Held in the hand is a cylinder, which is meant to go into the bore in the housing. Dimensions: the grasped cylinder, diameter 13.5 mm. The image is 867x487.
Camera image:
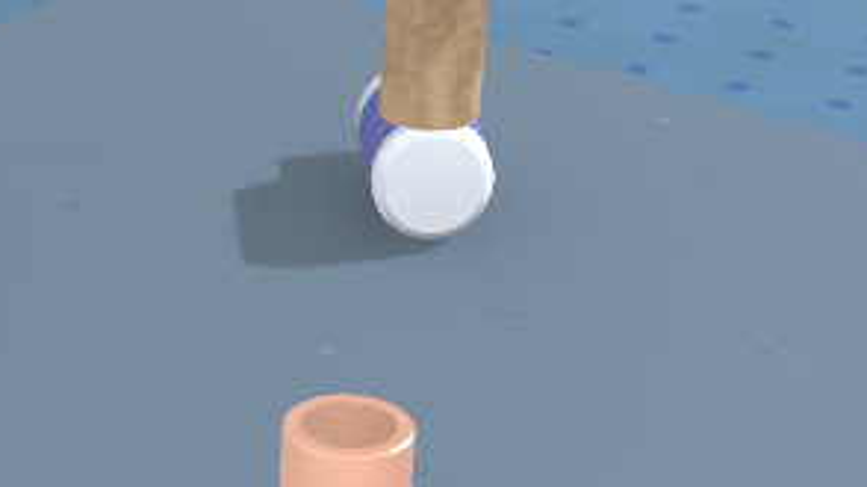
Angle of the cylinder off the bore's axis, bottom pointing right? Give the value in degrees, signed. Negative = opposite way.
0
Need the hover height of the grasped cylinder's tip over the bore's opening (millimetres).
43.7 mm
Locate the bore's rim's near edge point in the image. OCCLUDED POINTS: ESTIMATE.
(346, 448)
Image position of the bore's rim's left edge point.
(300, 421)
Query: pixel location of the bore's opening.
(349, 424)
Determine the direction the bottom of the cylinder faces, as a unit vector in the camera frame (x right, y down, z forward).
[-0.03, 0.80, 0.60]
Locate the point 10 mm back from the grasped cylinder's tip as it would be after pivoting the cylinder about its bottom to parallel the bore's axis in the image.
(434, 38)
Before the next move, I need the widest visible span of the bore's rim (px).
97 px
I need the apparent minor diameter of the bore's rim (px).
46 px
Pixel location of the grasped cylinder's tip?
(428, 111)
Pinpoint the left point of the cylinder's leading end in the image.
(378, 109)
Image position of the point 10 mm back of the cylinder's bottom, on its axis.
(434, 38)
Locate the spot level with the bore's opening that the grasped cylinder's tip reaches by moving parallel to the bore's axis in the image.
(405, 401)
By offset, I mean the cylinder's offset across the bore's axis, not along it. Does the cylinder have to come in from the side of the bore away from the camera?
Yes
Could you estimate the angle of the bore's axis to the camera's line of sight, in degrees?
62°
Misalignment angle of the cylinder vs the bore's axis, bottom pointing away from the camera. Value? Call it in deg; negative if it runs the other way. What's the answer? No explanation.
0
